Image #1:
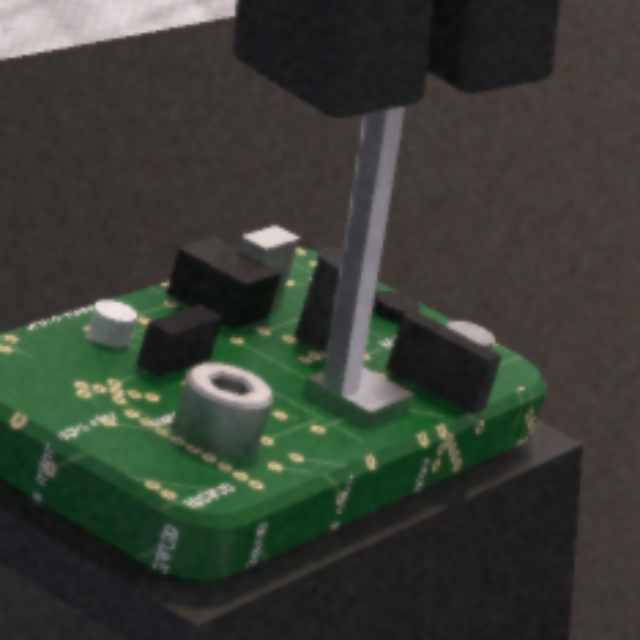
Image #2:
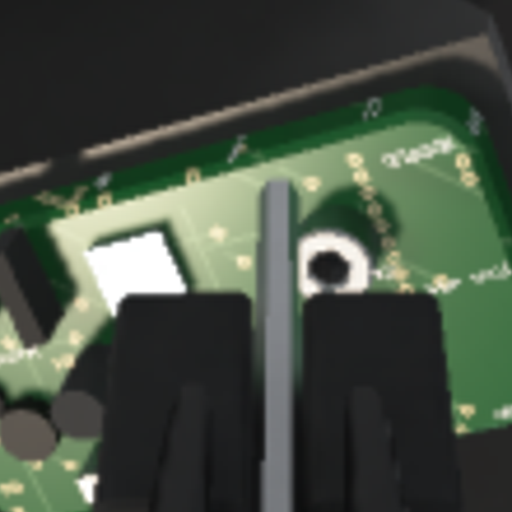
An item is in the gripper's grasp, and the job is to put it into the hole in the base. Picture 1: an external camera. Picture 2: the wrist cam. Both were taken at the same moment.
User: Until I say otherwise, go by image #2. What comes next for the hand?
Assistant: Tilt the item's rear end 10 degrees left and 5 degrees away from the camera, pivoting on its tip. Roll it 22 degrees counterclockwise, as seen from its rear end. Shift the item 6.7 mm right and 8.1 mm away from the camera. Then guide it straight in.
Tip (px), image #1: [340, 388]
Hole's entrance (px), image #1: [231, 383]
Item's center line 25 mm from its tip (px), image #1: [380, 134]
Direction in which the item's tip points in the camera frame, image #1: [-0.13, 0.87, 0.48]
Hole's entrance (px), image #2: [329, 270]
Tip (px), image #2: [278, 193]
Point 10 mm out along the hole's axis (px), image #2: [309, 326]
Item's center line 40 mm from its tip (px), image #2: [277, 444]
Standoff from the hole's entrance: 4.7 mm
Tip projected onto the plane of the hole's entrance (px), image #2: [289, 169]
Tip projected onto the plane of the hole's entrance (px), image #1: [325, 435]
